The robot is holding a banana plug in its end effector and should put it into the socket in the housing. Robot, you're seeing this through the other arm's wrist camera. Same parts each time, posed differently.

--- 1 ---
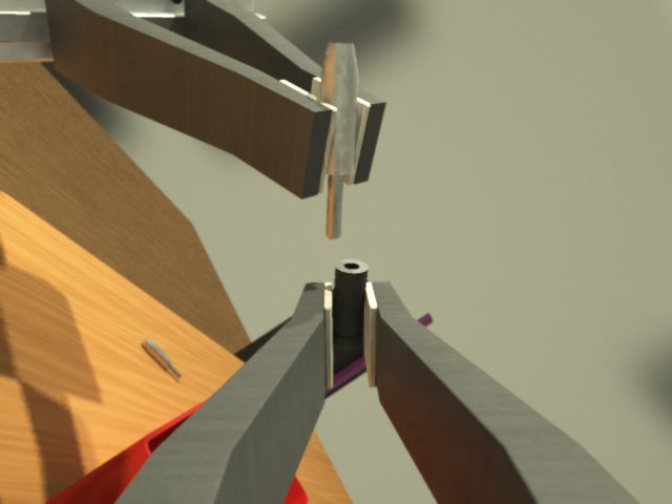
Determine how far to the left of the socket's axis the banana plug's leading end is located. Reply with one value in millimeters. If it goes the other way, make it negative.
5.4
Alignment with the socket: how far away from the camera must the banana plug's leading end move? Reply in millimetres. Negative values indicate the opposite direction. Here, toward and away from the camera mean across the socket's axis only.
-1.2
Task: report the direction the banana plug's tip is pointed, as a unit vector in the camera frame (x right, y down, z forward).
[-0.04, 0.92, 0.39]

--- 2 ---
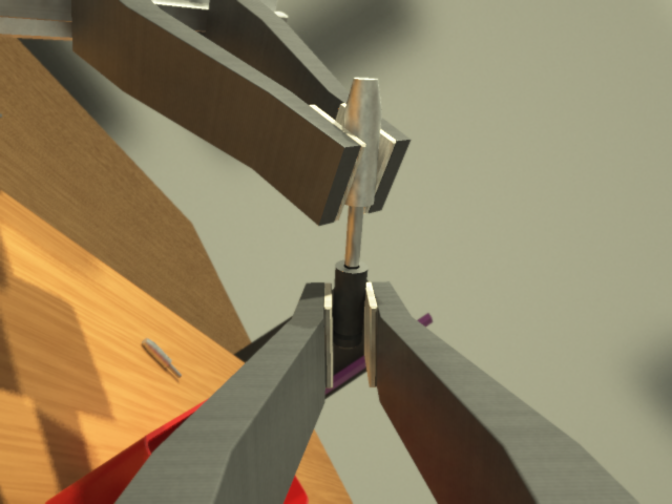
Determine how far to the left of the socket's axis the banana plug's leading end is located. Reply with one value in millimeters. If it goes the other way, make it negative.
0.0
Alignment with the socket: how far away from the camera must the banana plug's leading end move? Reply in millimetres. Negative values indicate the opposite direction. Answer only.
0.0
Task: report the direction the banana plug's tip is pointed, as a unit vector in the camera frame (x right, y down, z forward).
[-0.06, 0.92, 0.38]

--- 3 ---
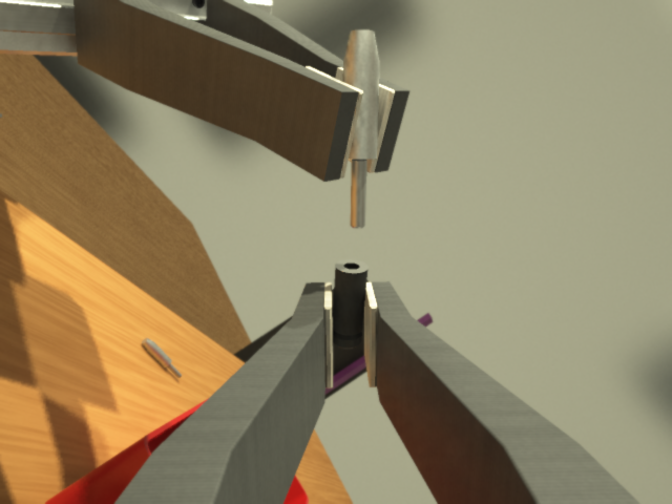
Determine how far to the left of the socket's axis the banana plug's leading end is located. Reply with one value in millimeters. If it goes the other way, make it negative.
-0.8
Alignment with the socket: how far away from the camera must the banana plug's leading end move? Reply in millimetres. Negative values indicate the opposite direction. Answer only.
-0.9
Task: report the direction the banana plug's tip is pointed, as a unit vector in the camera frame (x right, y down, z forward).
[-0.01, 0.97, 0.24]

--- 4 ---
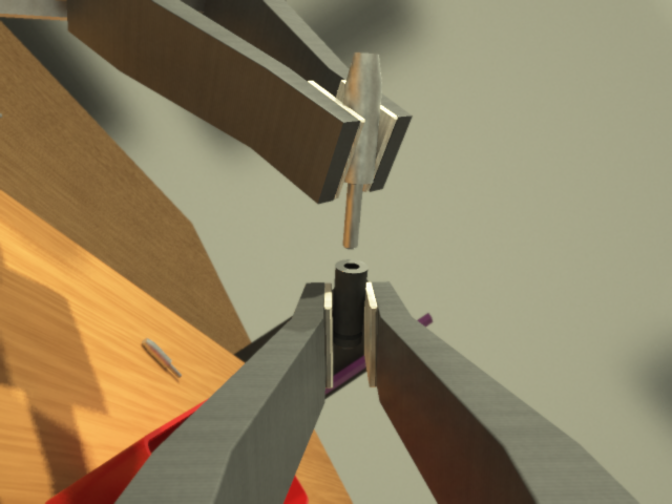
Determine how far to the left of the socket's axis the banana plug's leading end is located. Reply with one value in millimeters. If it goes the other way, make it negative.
0.8
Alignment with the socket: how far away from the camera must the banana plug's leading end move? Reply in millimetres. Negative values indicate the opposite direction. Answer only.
0.8
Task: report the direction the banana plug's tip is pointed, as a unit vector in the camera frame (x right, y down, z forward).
[-0.07, 0.94, 0.33]

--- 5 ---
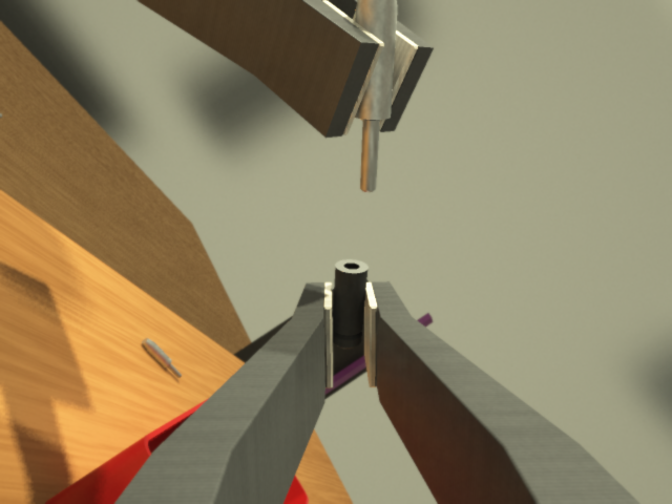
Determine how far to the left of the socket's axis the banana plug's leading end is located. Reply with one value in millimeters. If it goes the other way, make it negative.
-2.6
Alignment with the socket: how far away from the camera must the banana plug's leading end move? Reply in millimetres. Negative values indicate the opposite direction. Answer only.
2.5
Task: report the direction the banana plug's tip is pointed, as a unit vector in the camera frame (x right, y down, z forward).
[-0.02, 0.91, 0.41]

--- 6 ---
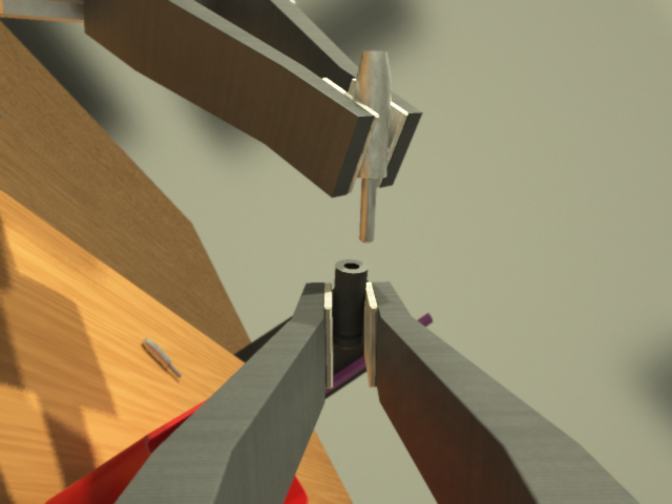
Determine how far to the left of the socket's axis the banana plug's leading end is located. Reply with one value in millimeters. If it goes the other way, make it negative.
-3.4
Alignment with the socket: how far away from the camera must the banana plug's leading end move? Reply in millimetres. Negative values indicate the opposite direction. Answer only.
-3.3
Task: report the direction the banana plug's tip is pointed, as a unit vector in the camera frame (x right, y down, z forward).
[-0.02, 0.94, 0.34]
